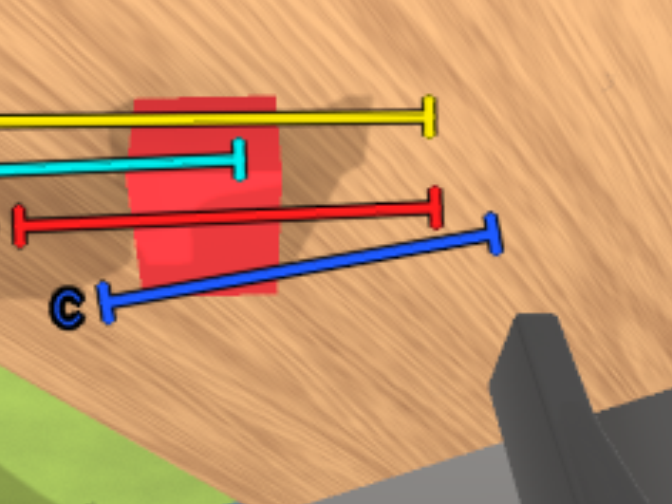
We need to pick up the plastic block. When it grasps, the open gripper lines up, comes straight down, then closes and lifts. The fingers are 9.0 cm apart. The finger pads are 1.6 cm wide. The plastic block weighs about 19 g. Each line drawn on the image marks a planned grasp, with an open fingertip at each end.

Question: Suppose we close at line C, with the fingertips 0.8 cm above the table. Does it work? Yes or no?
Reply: No
